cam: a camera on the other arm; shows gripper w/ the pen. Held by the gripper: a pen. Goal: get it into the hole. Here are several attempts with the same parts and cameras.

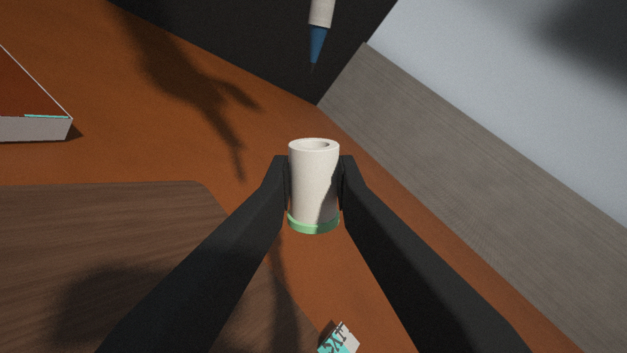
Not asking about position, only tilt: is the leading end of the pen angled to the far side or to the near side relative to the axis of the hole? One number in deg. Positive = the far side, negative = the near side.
7.2
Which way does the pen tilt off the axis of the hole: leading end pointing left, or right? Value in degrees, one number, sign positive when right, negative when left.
-10.0
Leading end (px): (310, 73)

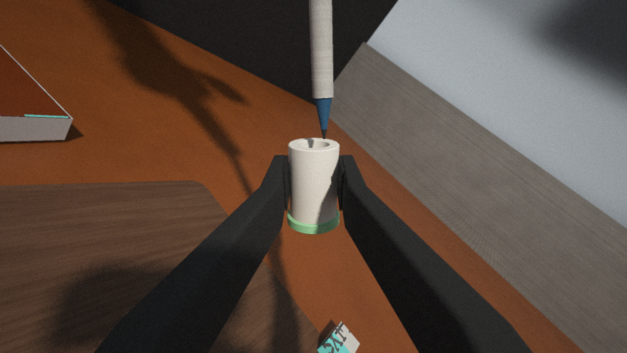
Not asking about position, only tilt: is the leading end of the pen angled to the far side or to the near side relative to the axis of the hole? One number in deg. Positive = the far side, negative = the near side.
-1.7
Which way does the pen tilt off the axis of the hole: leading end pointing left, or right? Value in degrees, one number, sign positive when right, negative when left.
2.8
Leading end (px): (324, 139)

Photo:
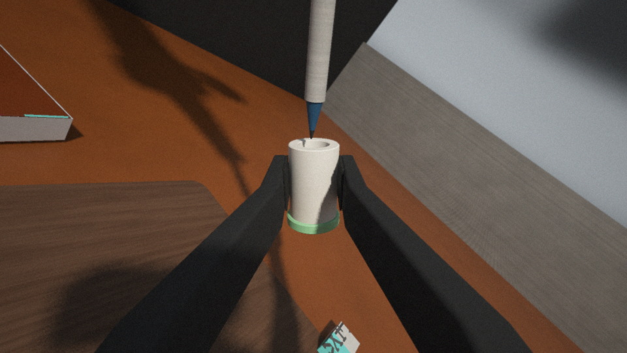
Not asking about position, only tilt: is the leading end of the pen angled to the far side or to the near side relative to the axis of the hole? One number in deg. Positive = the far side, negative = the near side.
9.7
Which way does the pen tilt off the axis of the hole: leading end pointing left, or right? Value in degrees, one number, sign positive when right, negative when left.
-4.5
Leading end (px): (311, 138)
